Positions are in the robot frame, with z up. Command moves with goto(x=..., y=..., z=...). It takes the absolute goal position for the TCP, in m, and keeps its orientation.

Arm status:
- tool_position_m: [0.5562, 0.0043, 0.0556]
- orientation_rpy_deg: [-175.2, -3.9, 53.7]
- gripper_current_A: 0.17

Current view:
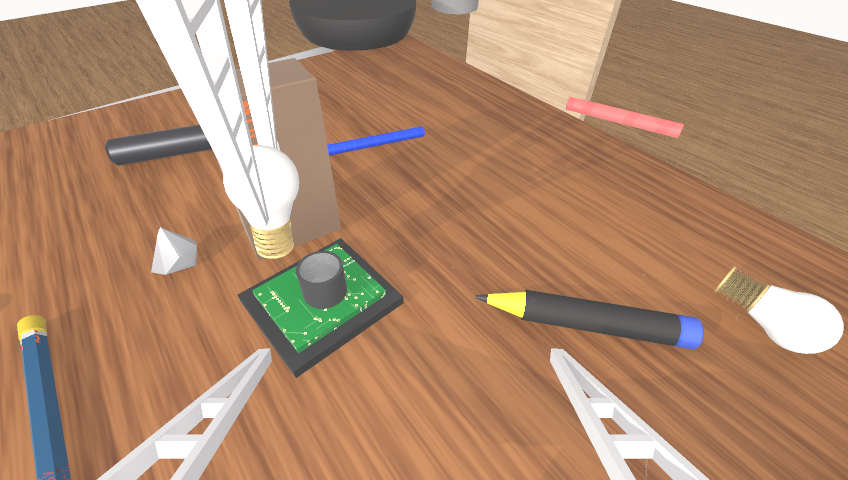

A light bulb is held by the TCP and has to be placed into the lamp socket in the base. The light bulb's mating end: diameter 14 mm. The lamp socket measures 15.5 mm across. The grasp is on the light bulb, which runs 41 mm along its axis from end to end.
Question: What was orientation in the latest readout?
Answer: [-175.2, -3.9, 53.7]
